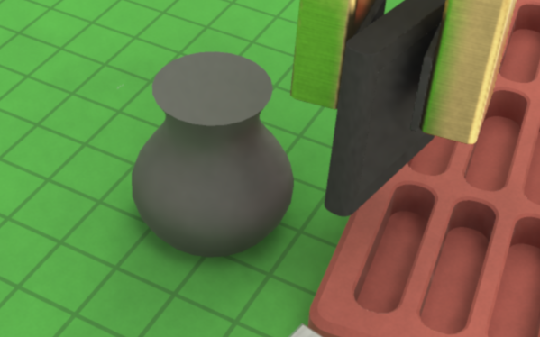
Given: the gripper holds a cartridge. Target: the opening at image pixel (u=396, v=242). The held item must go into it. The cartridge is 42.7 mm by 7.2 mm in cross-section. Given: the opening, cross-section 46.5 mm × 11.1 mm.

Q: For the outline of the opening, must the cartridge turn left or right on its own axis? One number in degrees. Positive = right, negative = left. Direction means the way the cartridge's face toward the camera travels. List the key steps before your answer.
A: Across its lower end, its midline runs from [368, 162] to [395, 175]
Matched to the opening, that would run from [367, 164] to [396, 172]
So it's rolled about 16° left
Answer: 16
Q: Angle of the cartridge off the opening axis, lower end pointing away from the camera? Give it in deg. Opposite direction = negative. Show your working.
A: Lower end at [381, 168]
30 mm back along its center line: [401, 61]
If it were straight, that would be at [397, 66]
The difference has a component of 6.0 px farther from the camera
At about 2.7 px/mm, that's 6.0 / 2.7 = 2.2 mm
Its top leans asin(2.2 / 30) = 4° that way, so its lower end points closer to the camera
Answer: -4
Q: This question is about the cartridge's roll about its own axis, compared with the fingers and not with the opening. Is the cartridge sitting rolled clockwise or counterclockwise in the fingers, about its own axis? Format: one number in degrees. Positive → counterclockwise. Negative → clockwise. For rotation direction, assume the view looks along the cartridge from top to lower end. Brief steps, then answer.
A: Across its lower end, its midline runs from [368, 162] to [395, 175]
Square in the fingers, that would run from [367, 164] to [396, 172]
So it's rolled about 16° clockwise
Answer: -16
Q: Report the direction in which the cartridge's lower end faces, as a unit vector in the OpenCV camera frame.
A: [-0.05, 0.79, 0.61]
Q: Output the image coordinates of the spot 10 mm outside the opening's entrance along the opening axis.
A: [401, 214]
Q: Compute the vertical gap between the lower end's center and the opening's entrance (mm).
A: 24.1
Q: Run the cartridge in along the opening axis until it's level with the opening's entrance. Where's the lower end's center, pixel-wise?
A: [370, 239]
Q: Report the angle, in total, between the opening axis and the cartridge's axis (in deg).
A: 4
